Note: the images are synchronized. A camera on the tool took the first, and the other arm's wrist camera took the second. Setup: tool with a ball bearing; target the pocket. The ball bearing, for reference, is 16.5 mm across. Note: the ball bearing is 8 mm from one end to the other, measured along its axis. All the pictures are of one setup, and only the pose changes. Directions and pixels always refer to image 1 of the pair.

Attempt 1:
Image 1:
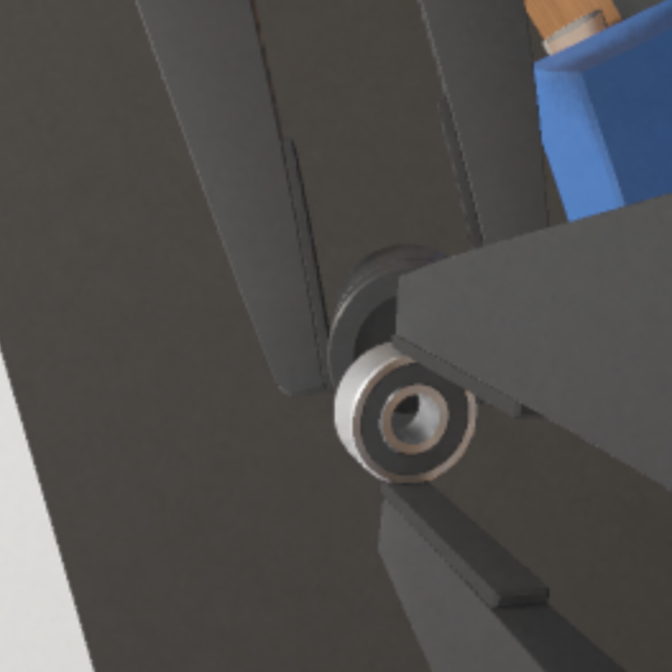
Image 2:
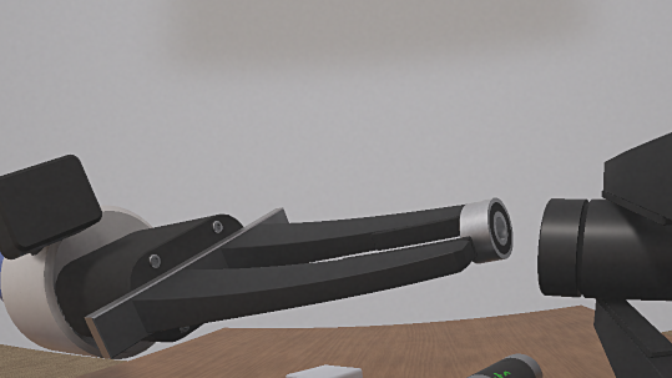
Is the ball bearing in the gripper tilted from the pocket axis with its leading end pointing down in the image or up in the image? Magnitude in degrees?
0°
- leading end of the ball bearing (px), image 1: (396, 405)
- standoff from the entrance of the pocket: 14 mm

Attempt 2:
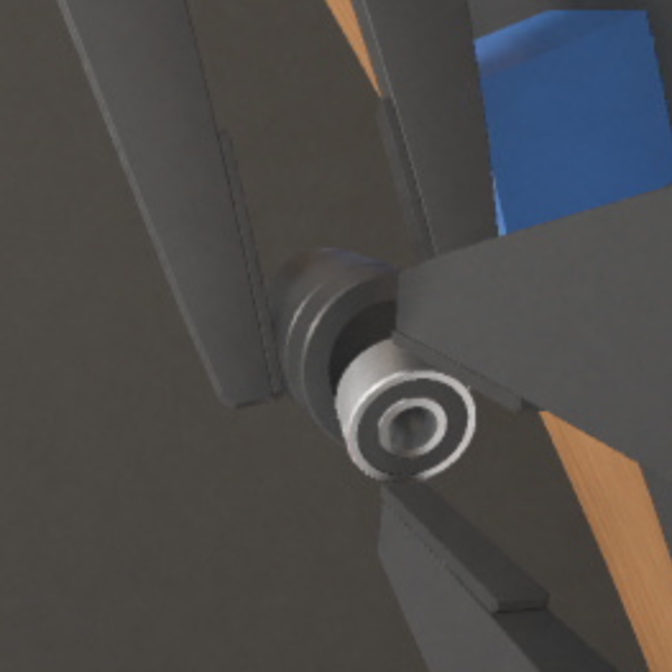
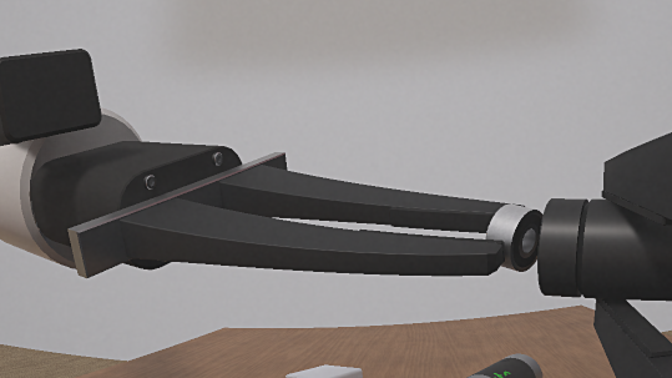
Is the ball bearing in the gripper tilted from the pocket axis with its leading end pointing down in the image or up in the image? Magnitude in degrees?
20° up
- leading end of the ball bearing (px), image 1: (399, 393)
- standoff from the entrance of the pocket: 6 mm

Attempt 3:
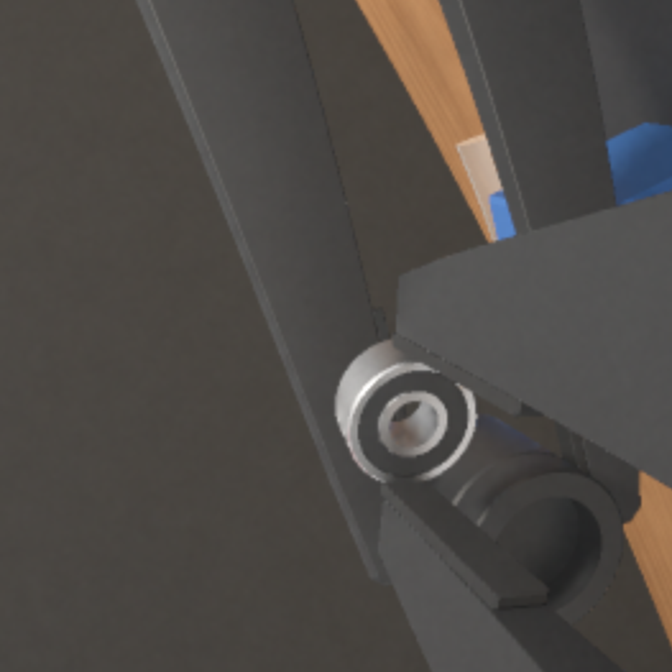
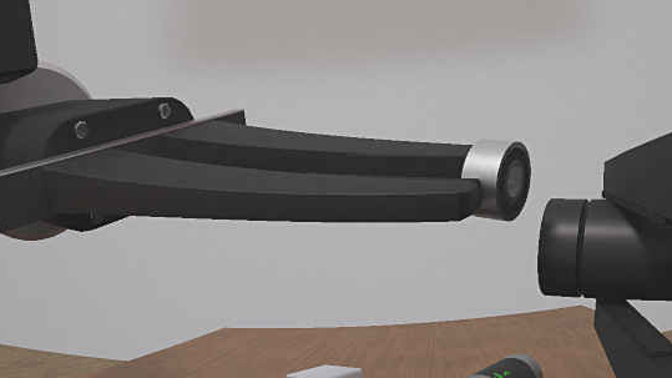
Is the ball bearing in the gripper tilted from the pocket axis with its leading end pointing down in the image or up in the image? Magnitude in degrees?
11° up
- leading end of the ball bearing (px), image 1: (398, 398)
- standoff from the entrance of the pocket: 2 mm

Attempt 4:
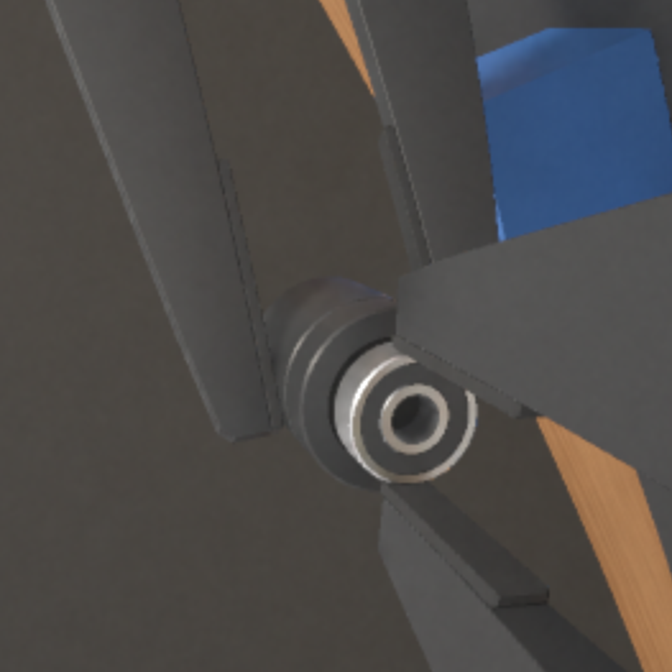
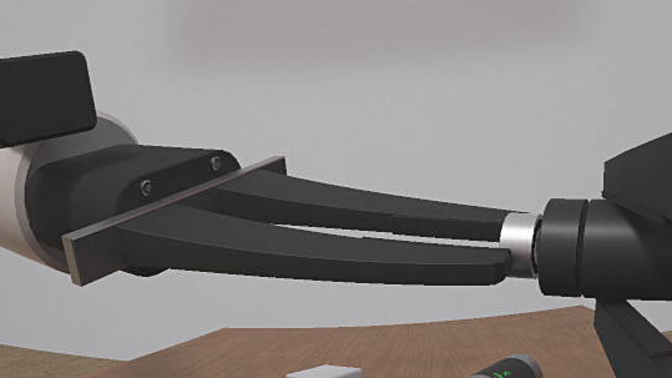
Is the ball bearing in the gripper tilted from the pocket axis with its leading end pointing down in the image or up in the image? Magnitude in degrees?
0°
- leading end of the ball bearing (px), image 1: (396, 405)
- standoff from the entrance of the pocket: 2 mm
